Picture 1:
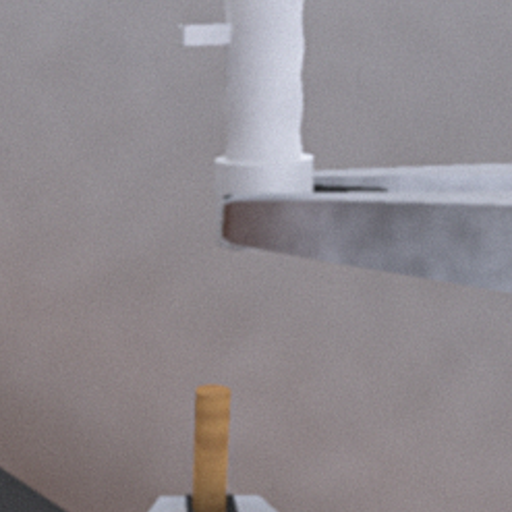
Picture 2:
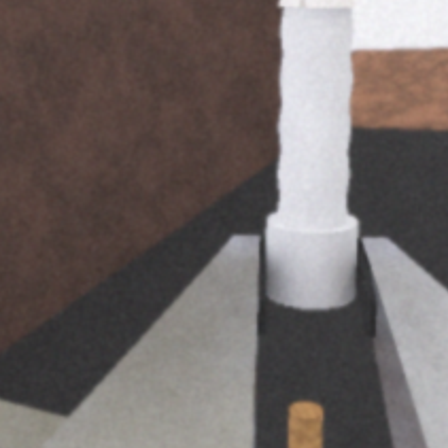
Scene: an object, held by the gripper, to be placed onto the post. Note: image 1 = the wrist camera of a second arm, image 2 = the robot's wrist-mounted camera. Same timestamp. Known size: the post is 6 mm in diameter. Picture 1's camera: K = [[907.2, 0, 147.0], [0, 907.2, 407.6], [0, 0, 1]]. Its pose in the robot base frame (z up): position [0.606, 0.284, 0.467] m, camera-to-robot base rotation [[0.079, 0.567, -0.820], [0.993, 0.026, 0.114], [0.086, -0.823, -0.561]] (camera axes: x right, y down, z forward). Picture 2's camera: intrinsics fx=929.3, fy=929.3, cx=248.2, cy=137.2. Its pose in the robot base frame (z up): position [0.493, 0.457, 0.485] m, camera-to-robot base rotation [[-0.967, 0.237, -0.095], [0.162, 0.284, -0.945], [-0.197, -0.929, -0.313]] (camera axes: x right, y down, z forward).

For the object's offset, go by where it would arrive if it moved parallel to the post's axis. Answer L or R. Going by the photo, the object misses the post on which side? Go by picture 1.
R
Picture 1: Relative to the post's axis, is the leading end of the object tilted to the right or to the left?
right
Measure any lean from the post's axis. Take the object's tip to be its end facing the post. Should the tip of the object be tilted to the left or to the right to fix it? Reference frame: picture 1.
The tip should be tilted to the left.
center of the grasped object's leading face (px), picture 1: [263, 241]
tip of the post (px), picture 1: [213, 390]
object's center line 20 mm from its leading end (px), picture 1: [263, 109]
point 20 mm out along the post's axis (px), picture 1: [217, 275]
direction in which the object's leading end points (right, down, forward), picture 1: [0.05, 0.93, 0.37]
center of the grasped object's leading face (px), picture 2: [310, 294]
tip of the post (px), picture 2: [306, 410]
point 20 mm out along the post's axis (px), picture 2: [309, 308]
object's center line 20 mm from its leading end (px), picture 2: [313, 178]
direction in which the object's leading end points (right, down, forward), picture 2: [-0.01, 0.98, 0.17]
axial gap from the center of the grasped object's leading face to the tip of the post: 25.7 mm
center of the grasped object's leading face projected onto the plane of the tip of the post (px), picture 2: [306, 430]
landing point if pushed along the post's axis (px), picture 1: [254, 392]
